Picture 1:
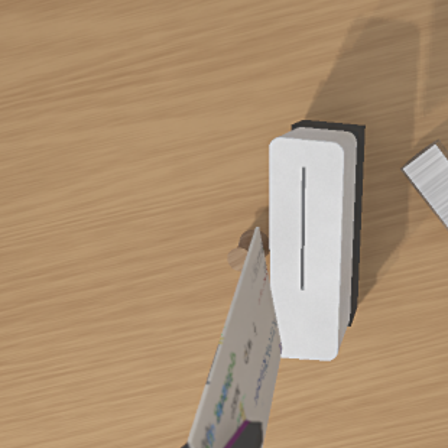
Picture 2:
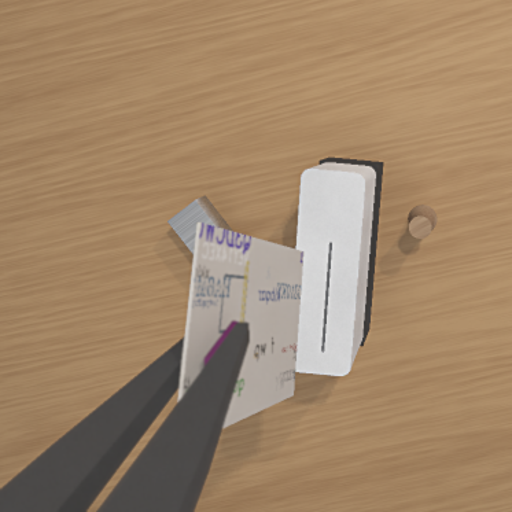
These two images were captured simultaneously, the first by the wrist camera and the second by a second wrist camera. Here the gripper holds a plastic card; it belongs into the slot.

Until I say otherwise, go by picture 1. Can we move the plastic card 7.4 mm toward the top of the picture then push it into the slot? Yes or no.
No. Tilt the plastic card's rear end 4° to the left and 18° toward the top of the picture, pivoting on its tip. Turn it 5° clockwise, as seen from its rear end. Then make that move, and push it straight in.
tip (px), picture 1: [270, 291]
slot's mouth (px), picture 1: [302, 230]
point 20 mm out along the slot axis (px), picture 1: [292, 243]
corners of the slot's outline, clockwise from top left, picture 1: [301, 168], [305, 169], [304, 288], [300, 288]
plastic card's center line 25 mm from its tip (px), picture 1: [258, 340]
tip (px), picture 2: [298, 321]
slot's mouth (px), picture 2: [326, 297]
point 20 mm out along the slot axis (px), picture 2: [317, 311]
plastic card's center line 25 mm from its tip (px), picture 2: [275, 323]
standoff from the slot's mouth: 54.5 mm
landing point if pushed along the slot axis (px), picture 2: [327, 282]
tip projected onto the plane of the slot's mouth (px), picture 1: [303, 247]
